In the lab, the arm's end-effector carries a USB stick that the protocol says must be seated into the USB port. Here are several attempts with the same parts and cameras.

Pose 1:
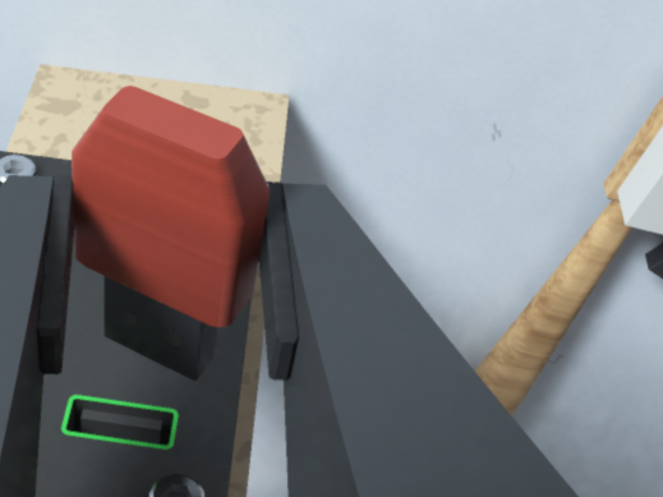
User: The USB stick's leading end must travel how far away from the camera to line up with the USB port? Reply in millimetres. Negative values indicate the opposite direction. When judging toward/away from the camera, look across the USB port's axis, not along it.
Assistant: -2.9

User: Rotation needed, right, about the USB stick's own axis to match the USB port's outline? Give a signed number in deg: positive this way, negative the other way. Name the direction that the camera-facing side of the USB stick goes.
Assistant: 22

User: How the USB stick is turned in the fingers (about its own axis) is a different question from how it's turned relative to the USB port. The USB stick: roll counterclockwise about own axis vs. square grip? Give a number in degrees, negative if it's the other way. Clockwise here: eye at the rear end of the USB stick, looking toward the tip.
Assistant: -30

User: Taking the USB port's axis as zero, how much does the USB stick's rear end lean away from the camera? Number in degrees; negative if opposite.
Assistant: -1
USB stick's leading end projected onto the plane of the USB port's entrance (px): (155, 402)

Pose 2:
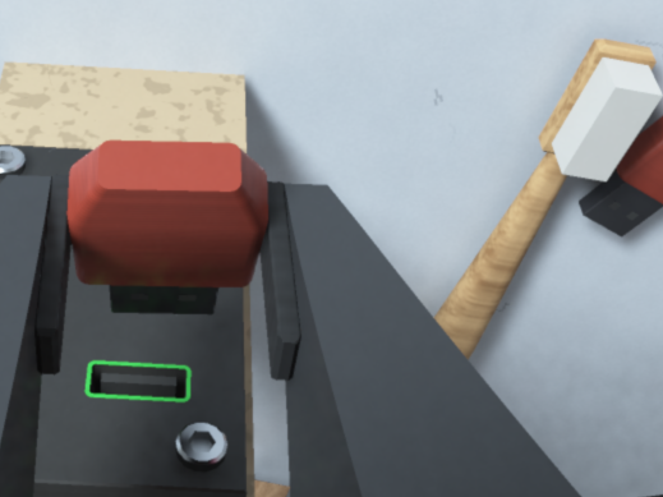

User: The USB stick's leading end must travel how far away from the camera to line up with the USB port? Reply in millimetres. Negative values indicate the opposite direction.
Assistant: -0.8

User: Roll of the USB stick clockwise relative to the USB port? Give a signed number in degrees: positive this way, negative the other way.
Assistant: -2

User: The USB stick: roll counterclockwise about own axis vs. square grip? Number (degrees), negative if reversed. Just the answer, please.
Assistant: 0

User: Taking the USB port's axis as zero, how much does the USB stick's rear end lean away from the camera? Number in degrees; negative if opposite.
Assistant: -21
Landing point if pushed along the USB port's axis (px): (158, 377)
